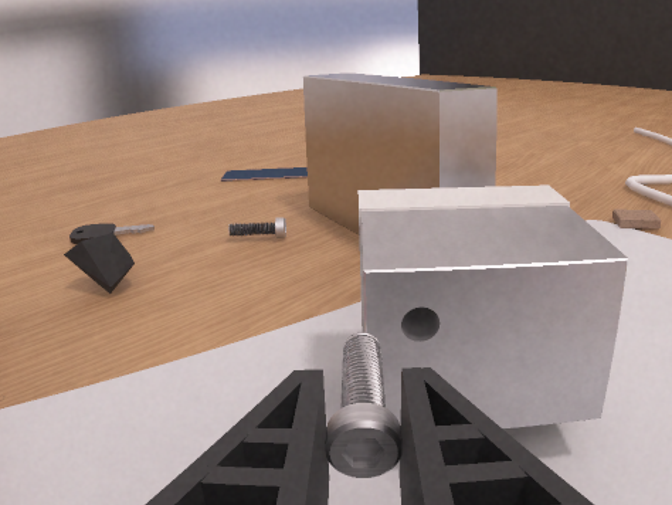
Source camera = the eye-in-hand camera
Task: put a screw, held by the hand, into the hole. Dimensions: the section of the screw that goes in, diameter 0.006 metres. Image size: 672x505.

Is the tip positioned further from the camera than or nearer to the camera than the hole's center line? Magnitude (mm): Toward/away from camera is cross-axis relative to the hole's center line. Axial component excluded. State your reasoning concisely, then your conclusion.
Tip at (362, 348), hole at (420, 324)
Gap along the axis ≈ 13.0 mm
Pushed straight in, it lands at (361, 311)
Its miss has a component of 20.4 px nearer to the camera
Scale that way ≈ 4.98 px/mm
Offset = 20.4 / 4.98 = 4.1 mm
So: 4.1 mm nearer
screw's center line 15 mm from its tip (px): (363, 403)
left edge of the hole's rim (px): (401, 327)
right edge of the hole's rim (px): (439, 322)
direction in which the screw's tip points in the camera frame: [0.00, -0.27, 0.96]
